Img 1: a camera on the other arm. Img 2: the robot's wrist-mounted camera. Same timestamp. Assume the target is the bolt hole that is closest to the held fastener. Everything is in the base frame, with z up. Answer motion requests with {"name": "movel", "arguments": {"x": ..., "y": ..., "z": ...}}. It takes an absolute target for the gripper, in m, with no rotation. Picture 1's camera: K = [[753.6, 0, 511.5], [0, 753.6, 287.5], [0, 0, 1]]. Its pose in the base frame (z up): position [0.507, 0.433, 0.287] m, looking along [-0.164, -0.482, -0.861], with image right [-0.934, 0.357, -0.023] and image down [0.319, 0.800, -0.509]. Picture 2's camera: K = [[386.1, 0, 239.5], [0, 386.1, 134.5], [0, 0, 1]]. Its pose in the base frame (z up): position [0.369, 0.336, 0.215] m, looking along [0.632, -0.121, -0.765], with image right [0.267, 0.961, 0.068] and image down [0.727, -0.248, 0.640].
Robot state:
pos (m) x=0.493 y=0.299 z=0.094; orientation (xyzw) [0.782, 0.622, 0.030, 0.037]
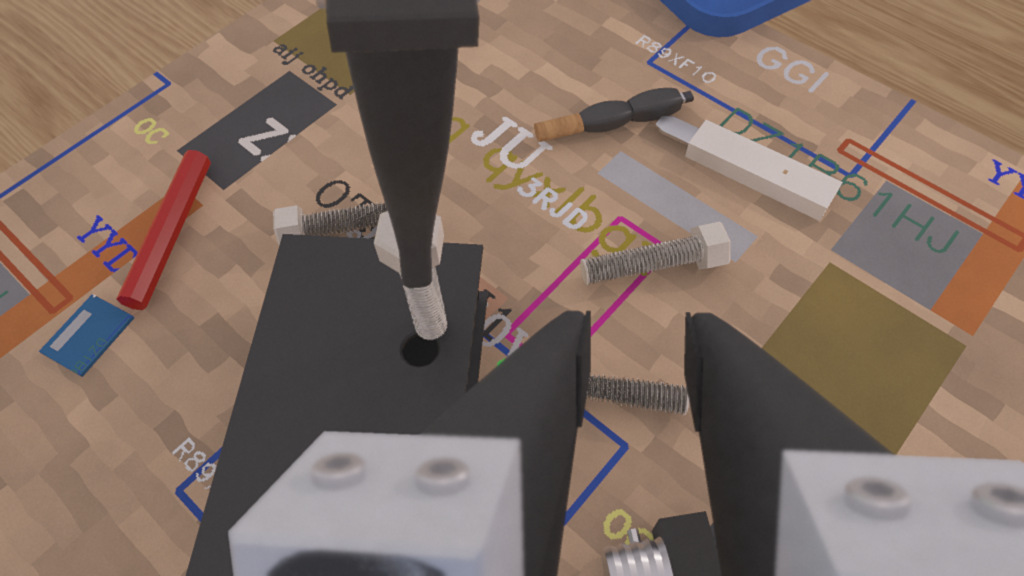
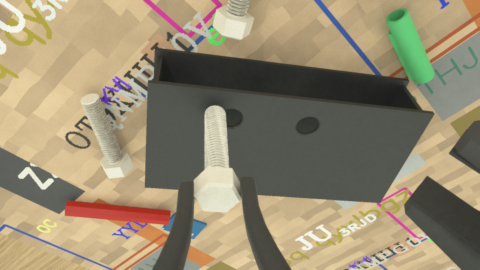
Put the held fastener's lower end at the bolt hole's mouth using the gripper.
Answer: {"name": "movel", "arguments": {"x": 0.500, "y": 0.306, "z": 0.094}}
